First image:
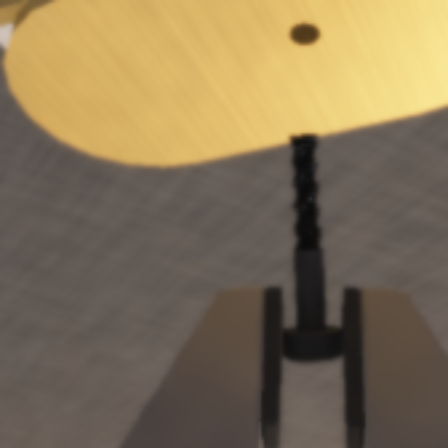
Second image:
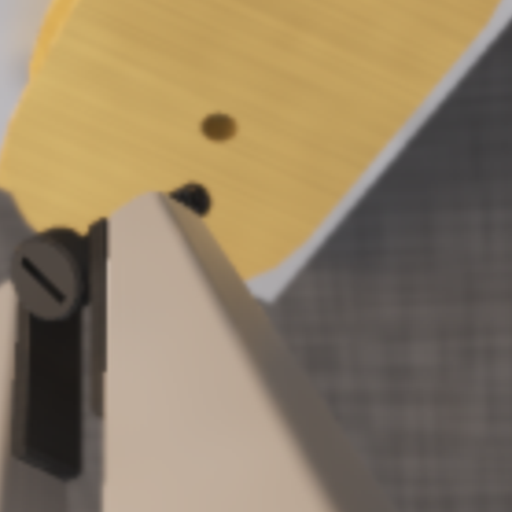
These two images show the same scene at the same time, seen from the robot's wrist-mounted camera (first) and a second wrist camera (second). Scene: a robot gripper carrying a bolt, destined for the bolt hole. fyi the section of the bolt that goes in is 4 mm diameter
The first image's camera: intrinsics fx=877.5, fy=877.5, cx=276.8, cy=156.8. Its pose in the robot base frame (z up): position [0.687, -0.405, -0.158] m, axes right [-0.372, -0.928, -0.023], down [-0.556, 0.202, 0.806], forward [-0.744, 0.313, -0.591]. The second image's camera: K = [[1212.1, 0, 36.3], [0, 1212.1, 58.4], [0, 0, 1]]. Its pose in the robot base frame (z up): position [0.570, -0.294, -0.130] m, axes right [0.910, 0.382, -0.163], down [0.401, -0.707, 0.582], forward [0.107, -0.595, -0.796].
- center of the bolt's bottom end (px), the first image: (303, 134)
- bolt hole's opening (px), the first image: (304, 34)
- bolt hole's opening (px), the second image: (218, 127)
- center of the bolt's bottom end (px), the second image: (195, 200)
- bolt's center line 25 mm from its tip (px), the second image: (62, 269)
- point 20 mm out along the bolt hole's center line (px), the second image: (210, 250)
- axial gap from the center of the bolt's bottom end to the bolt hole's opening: 14.8 mm
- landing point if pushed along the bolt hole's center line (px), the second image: (203, 112)
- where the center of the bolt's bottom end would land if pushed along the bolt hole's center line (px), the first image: (304, 48)

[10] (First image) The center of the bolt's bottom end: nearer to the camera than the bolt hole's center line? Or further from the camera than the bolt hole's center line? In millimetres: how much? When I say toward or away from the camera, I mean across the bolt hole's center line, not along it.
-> further, 2.7 mm

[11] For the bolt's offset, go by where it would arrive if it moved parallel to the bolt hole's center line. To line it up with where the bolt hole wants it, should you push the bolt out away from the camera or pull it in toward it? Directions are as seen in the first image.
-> Pull in

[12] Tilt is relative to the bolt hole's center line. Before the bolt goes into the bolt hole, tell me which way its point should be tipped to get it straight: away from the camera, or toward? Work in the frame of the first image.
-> Away

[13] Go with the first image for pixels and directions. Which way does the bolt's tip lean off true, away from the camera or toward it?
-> Toward

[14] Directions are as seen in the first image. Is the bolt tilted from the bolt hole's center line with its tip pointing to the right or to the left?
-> left

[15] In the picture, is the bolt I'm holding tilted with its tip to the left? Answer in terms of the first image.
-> Yes

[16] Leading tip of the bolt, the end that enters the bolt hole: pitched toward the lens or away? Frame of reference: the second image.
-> Away

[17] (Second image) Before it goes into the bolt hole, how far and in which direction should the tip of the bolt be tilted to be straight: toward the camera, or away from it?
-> 24° toward the camera
